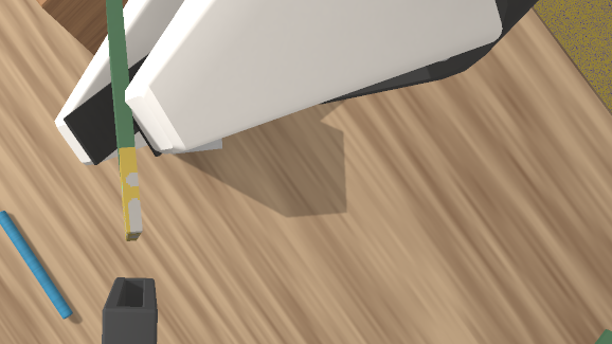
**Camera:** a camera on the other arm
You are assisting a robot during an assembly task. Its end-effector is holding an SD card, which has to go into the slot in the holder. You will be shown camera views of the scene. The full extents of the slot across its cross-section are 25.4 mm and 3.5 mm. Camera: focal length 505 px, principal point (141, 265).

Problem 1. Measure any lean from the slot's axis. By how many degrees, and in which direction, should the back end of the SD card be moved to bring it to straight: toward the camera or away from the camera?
7°, toward the camera

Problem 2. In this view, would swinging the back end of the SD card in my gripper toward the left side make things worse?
Yes

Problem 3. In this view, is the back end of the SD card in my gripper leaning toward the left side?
Yes

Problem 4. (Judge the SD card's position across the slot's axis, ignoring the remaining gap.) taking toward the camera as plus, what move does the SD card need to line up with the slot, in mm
-6 mm

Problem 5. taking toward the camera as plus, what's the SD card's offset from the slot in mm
+6 mm
